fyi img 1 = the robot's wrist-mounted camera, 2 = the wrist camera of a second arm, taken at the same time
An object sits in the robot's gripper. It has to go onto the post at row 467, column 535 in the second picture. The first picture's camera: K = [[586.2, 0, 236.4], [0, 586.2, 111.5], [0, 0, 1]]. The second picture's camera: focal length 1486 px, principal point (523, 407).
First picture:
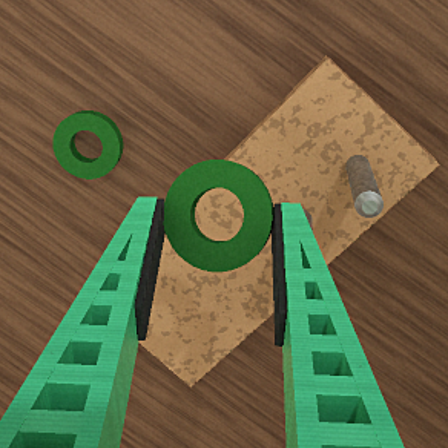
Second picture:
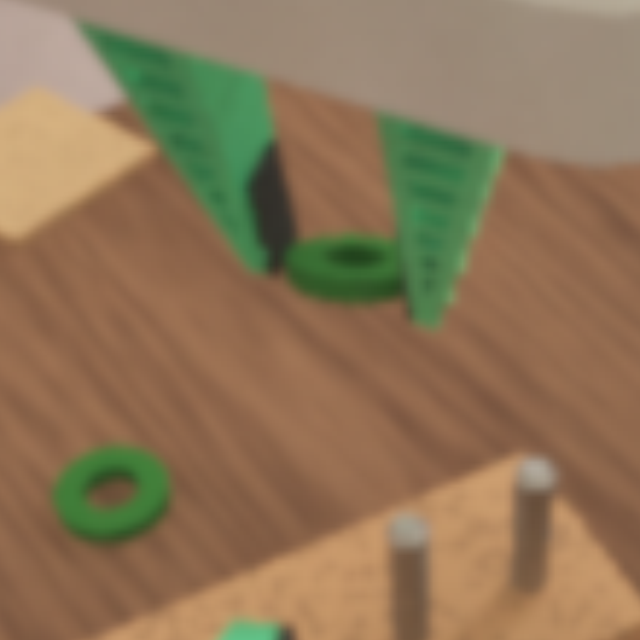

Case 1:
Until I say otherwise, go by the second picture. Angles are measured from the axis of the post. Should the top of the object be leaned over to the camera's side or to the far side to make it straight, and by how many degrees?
To the camera's side, 22 degrees.
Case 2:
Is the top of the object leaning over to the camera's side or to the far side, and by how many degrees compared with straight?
To the far side, 22 degrees.
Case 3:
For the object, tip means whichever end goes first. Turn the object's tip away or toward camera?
away
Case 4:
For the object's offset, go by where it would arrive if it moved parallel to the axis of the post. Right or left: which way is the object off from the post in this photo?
It's off to the left.
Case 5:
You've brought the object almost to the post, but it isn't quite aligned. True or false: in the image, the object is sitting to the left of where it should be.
True
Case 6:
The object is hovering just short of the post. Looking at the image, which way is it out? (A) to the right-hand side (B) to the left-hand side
B
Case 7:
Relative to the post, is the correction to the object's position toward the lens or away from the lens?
Toward the lens
